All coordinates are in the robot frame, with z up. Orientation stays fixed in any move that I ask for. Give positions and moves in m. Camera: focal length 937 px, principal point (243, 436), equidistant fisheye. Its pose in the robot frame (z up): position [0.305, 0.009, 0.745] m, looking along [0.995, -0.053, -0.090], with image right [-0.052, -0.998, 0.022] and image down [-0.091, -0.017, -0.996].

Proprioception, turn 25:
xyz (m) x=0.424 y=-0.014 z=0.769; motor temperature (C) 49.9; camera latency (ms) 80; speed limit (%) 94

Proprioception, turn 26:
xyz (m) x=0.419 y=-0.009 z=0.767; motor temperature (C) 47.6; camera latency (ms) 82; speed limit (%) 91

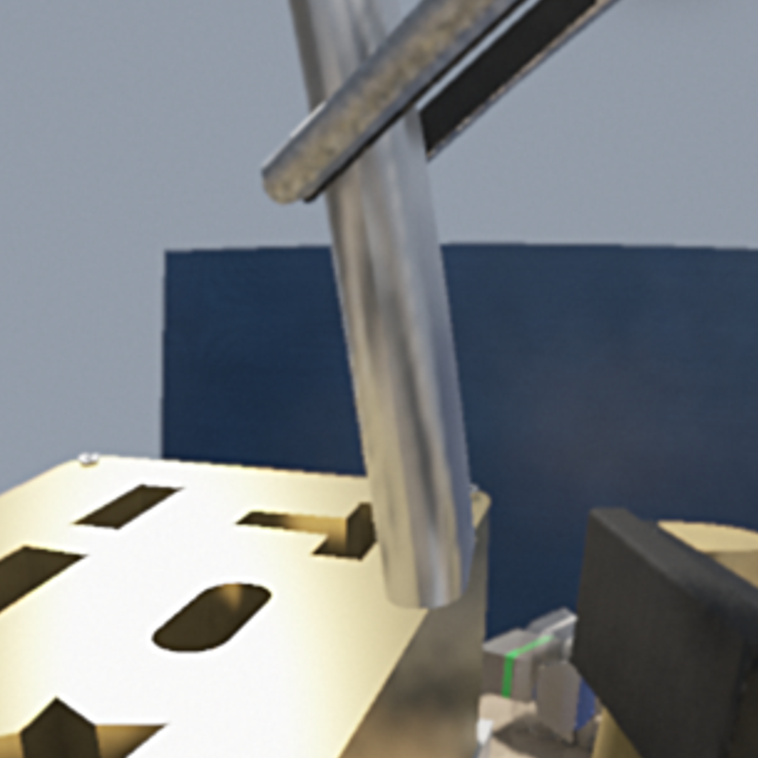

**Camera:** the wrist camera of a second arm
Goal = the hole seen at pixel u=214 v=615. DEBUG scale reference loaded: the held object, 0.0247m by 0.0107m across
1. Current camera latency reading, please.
82 ms
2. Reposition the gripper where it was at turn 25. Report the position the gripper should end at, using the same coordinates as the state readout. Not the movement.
x=0.424 y=-0.014 z=0.769
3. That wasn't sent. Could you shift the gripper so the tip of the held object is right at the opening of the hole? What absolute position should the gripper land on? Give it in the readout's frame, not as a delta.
x=0.436 y=0.020 z=0.755
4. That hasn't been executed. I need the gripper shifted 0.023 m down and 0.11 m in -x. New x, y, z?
x=0.309 y=-0.009 z=0.744
